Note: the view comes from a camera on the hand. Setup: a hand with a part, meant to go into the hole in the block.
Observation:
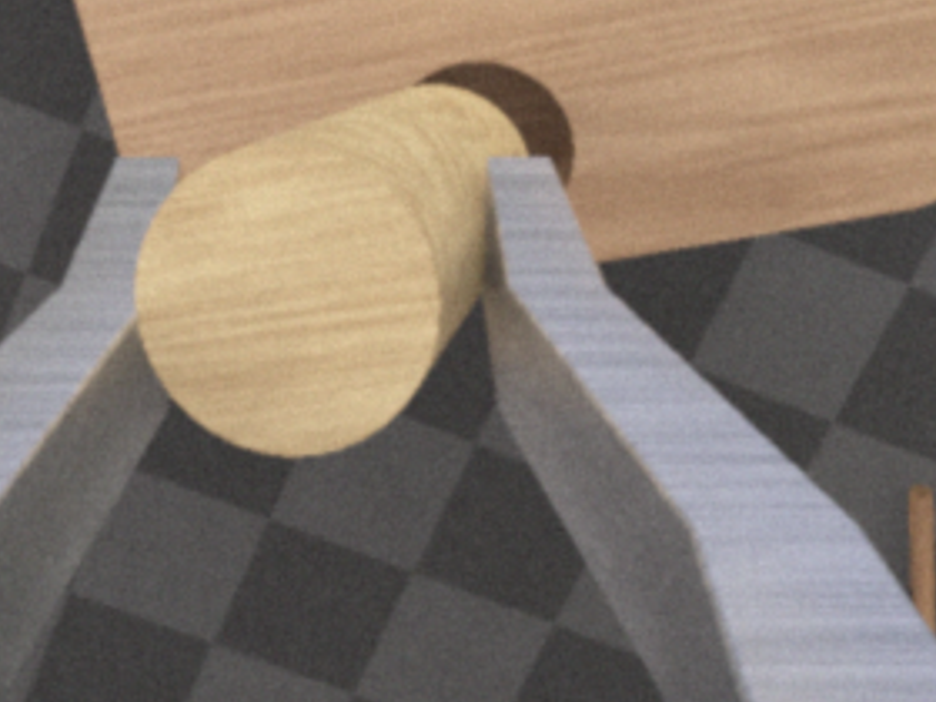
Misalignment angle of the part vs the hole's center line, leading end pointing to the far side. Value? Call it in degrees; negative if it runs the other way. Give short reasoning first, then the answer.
Leading end at (434, 183)
50 mm back along its center line: (336, 259)
If it were straight, that would be at (403, 392)
The difference has a component of 114.9 px to the near side
At about 10.77 px/mm, that's 114.9 / 10.77 = 10.7 mm
Its back end leans asin(10.7 / 50) = 12° that way, so its leading end points to the far side
=> 12
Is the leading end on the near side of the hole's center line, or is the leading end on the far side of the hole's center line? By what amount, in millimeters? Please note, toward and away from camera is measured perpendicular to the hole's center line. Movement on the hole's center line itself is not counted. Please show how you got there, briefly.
Leading end at (434, 183), hole at (479, 151)
Gap along the axis ≈ 11.0 mm
Pushed straight in, it lands at (438, 151)
Its miss has a component of 4.6 px to the far side
Scale that way ≈ 7.65 px/mm
Offset = 4.6 / 7.65 = 0.6 mm
=> 0.6 mm to the far side
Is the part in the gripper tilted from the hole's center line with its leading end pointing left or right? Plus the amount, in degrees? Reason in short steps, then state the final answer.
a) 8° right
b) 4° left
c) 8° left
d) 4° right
Leading end at (434, 183)
50 mm back along its center line: (336, 259)
If it were straight, that would be at (403, 392)
The difference has a component of 80.2 px left
At about 11.87 px/mm, that's 80.2 / 11.87 = 6.8 mm
Its back end leans asin(6.8 / 50) = 8° that way, so its leading end points right
=> a
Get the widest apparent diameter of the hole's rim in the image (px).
189
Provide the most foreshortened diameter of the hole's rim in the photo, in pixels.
177
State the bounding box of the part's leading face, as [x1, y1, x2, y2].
[338, 85, 532, 281]
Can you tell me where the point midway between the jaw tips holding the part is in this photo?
(333, 218)
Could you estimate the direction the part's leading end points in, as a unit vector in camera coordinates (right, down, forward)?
[0.23, -0.06, 0.97]
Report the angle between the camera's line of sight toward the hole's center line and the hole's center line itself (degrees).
19
